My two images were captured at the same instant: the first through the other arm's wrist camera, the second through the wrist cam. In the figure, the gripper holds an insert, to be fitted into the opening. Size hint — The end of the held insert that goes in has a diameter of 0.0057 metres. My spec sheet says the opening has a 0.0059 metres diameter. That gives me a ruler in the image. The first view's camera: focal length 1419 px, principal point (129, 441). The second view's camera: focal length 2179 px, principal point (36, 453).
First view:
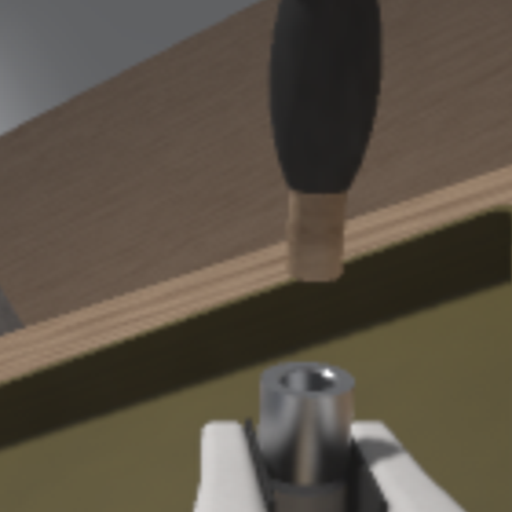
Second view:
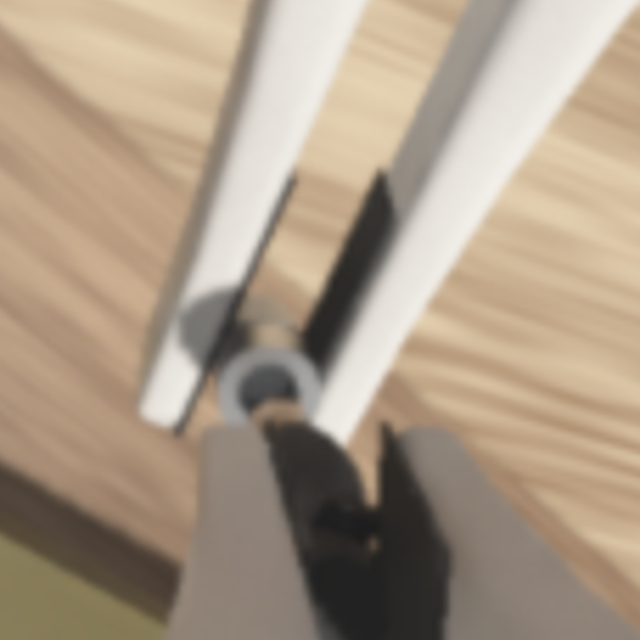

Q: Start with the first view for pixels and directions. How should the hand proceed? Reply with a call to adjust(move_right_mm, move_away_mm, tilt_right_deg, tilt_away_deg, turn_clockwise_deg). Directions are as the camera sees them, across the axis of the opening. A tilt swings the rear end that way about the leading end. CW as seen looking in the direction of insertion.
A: adjust(0.0, 0.0, 0, 0, 0)
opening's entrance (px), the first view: (307, 379)
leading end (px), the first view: (313, 273)
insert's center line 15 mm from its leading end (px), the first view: (322, 124)
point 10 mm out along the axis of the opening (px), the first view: (312, 288)
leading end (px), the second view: (279, 429)
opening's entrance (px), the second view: (269, 395)
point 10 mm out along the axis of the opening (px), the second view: (277, 424)
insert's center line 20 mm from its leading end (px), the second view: (300, 498)
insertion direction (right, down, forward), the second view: [0.02, -0.29, 0.96]
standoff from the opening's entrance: 12 mm
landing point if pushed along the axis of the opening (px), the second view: (269, 395)
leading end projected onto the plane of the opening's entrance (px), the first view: (307, 379)
